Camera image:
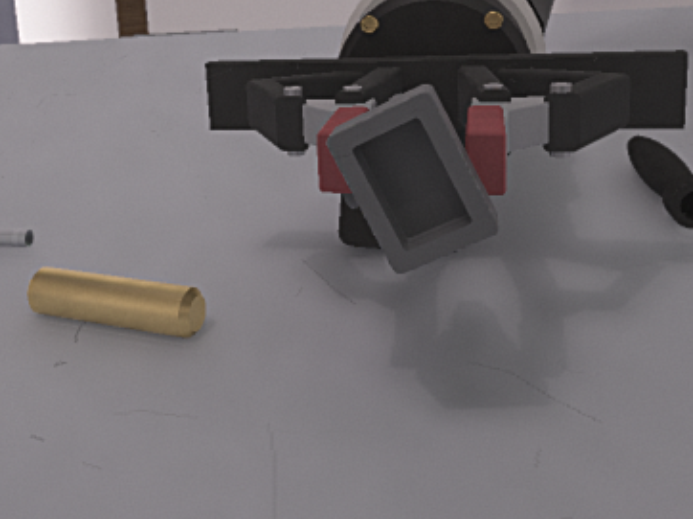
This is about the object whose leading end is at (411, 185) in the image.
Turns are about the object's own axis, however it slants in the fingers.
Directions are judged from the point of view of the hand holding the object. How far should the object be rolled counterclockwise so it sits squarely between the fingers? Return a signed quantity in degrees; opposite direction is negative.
26

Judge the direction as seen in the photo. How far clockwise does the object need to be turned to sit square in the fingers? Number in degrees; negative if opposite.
26

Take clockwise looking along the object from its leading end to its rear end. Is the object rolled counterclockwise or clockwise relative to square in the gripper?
counterclockwise
